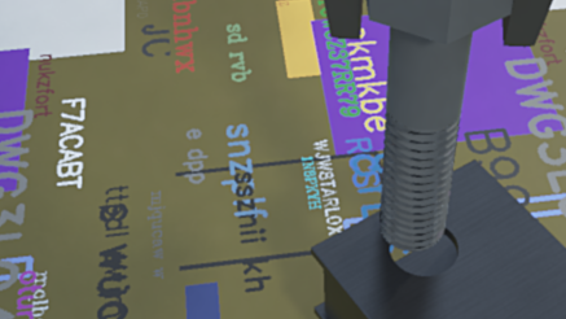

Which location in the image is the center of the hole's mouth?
(424, 247)
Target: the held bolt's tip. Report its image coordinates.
(411, 226)
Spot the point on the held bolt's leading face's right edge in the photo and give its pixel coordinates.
(441, 230)
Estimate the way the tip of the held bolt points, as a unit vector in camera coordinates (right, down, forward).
[0.00, 0.60, 0.80]
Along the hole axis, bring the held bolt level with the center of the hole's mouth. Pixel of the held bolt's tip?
(411, 229)
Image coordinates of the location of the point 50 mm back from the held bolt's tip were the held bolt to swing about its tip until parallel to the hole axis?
(423, 106)
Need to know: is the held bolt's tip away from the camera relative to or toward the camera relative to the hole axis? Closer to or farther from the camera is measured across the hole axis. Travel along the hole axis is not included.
Away
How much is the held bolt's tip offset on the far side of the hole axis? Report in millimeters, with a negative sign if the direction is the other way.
6
